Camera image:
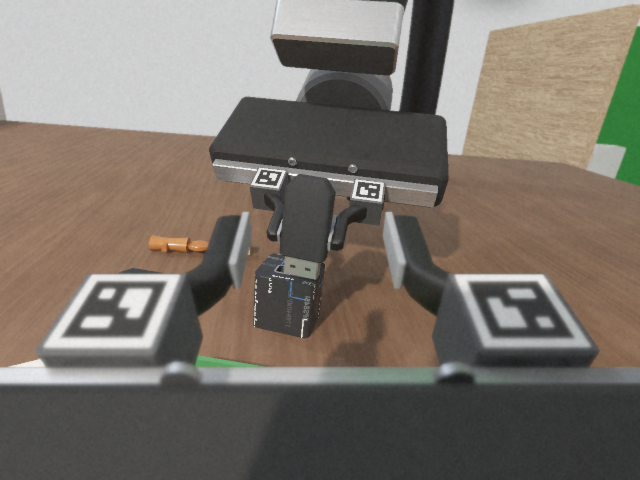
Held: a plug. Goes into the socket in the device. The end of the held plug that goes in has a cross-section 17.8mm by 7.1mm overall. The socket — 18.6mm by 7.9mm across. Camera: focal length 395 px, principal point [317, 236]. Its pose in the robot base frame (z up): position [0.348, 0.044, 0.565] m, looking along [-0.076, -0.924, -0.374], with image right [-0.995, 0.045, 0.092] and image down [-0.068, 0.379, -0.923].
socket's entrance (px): [293, 271]
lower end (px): [301, 273]
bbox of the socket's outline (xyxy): [275, 265, 312, 277]
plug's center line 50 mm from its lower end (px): [312, 177]
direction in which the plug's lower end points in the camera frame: [-0.11, 0.94, 0.33]
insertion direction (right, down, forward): [-0.09, 0.92, 0.37]
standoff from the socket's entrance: 5 mm
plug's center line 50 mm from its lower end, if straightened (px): [309, 178]
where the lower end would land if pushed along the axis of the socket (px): [300, 282]
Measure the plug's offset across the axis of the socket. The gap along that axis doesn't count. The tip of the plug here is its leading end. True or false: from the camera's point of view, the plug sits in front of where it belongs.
True
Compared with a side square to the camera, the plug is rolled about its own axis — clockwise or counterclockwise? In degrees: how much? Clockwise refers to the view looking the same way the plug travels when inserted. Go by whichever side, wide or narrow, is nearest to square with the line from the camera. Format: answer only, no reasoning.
clockwise, 14.1°
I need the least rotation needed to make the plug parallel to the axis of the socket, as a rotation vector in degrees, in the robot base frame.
[-3, 1, 0]
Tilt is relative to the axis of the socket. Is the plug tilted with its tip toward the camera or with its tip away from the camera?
It's tilted 2.8° with its tip toward the camera.
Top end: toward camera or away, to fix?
toward
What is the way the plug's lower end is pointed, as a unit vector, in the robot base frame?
[0.03, 0.05, -1.00]
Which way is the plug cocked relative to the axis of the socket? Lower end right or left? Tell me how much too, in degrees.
left, 1.4°
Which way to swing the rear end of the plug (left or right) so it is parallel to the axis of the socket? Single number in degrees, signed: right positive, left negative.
-1.4
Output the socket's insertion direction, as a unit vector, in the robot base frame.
[0.00, 0.00, -1.00]
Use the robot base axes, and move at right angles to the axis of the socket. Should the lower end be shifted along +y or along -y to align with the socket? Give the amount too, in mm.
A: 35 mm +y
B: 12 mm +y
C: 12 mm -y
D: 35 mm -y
C
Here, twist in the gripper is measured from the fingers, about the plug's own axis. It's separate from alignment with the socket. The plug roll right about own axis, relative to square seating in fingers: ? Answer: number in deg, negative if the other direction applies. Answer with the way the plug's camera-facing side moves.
-4.5
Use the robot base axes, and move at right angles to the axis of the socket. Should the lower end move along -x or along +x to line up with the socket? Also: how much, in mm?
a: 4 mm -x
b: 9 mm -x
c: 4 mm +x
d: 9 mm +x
c
